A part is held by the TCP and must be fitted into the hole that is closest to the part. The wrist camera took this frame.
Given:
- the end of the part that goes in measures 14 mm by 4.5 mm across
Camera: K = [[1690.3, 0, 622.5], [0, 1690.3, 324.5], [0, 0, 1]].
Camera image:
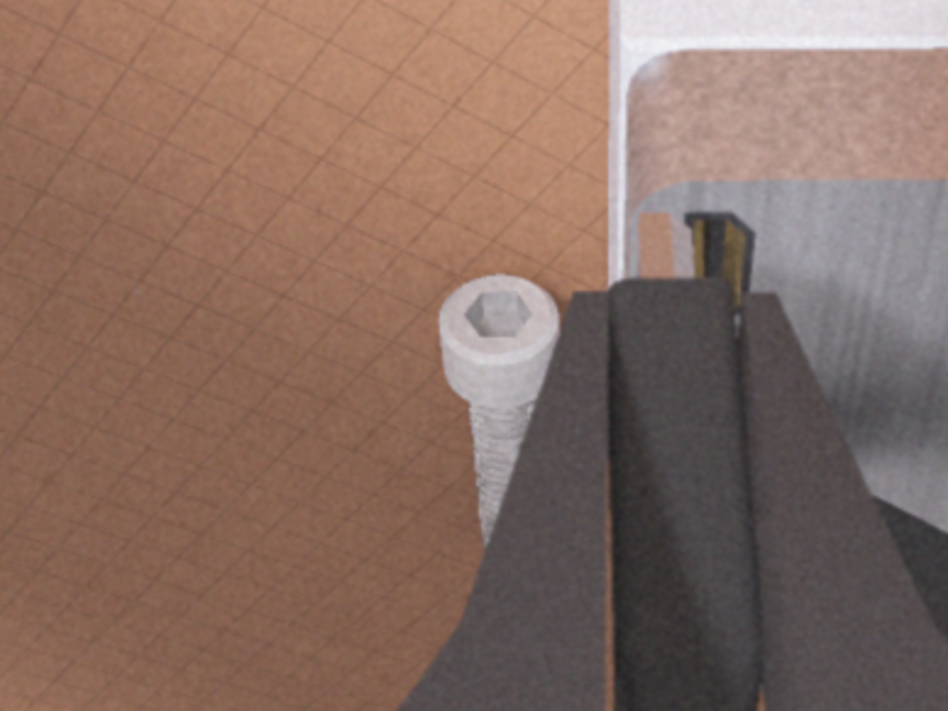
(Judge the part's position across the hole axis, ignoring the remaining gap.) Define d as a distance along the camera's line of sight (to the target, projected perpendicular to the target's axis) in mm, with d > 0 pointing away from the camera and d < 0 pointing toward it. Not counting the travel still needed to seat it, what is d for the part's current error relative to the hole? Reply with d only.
-10.9

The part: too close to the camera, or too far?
Too close

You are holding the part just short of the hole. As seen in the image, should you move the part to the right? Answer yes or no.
Yes

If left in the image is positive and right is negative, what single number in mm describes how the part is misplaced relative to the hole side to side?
+4.9 mm
